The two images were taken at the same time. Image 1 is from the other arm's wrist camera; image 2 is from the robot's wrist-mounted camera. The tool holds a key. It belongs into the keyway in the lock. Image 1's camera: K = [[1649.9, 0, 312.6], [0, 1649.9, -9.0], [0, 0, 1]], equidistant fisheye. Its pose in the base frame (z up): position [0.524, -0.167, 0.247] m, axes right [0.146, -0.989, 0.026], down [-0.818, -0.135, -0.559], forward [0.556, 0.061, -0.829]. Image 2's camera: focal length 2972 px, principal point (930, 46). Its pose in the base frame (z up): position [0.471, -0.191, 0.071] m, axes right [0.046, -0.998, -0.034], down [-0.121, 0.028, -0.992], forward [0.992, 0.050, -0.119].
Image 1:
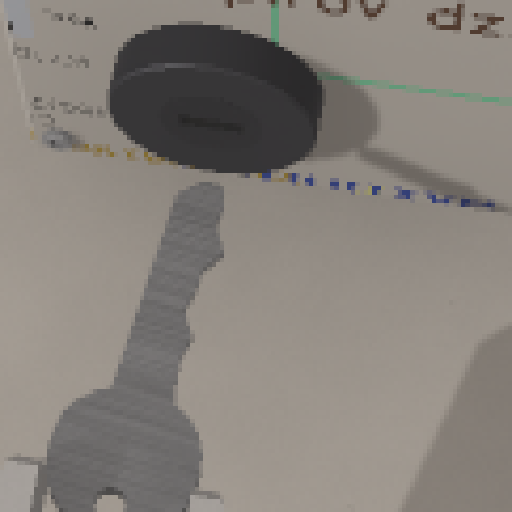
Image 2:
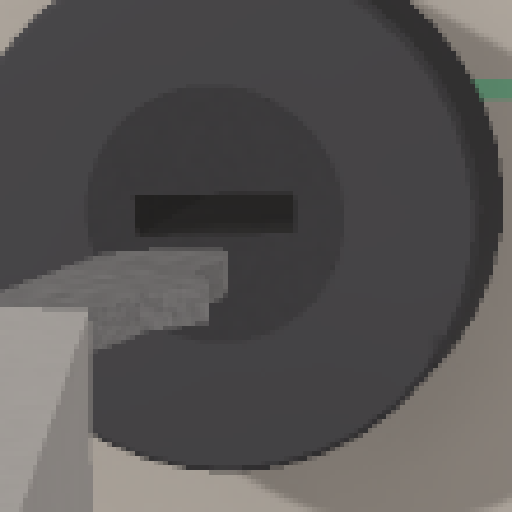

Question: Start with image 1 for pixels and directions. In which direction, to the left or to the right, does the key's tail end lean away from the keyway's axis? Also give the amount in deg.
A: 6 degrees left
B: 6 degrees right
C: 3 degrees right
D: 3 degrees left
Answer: A
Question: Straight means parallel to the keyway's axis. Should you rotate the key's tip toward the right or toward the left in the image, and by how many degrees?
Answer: Toward the left, 6°
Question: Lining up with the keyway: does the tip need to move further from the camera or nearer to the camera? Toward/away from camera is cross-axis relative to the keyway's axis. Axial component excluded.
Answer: nearer
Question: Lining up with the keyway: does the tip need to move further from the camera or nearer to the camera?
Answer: nearer
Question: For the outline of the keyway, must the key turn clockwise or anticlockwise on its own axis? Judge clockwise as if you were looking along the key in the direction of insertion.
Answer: anticlockwise
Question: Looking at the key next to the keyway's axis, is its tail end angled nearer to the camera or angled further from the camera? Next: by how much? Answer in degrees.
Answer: nearer, 1 degree
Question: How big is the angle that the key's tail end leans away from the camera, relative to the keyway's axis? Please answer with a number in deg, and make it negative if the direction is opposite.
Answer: -1
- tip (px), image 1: (213, 186)
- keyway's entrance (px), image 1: (210, 124)
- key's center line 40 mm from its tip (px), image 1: (129, 445)
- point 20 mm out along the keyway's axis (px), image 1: (185, 250)
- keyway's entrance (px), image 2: (215, 214)
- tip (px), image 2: (204, 267)
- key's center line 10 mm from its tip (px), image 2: (128, 299)
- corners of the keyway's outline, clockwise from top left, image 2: (133, 196), (294, 192), (296, 232), (136, 236)
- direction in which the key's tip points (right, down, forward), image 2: [0.15, -0.09, 0.99]
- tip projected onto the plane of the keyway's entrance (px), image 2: (250, 236)
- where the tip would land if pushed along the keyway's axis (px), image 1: (224, 130)
